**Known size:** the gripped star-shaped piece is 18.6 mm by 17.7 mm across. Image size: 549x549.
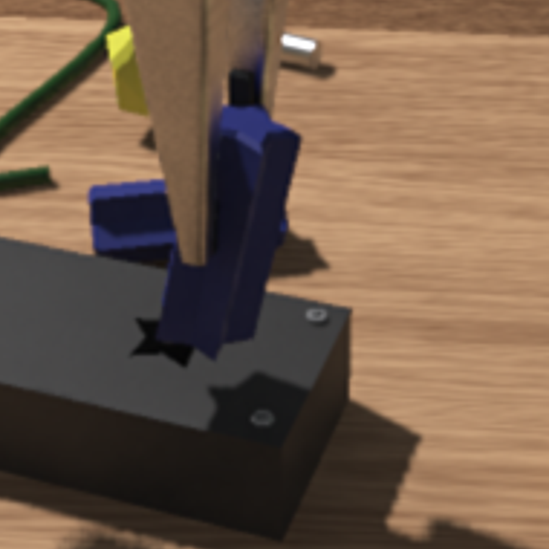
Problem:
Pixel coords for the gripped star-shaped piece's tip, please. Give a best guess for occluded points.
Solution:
[200, 333]

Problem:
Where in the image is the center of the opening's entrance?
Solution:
[173, 337]

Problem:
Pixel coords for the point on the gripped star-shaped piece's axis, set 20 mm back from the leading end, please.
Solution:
[220, 241]

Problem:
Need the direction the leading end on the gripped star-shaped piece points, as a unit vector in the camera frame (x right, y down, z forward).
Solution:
[-0.20, 0.87, 0.46]

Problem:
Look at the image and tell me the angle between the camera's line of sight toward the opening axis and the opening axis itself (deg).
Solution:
51.7

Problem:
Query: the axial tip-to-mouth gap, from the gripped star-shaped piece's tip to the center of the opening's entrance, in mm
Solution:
12

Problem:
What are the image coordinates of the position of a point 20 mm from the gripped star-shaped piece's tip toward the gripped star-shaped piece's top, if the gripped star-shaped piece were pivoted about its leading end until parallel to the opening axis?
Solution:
[196, 243]

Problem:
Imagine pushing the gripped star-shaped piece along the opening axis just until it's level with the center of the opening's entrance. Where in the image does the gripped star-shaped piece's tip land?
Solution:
[202, 382]

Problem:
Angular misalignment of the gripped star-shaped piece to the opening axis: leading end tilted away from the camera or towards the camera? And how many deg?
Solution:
3.2° towards

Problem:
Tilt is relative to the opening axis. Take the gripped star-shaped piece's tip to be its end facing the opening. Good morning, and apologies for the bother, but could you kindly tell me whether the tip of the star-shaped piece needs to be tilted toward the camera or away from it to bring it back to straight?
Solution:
Away

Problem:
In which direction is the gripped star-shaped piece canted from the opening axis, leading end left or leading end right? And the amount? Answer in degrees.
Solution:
12.3° left

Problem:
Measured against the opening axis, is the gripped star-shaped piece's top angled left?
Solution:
No

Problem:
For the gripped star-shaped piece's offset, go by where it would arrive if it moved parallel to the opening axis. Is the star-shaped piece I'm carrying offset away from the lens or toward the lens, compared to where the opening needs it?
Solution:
It's offset toward the lens.

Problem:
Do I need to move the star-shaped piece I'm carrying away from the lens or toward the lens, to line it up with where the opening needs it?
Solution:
I need to move it away from the lens.
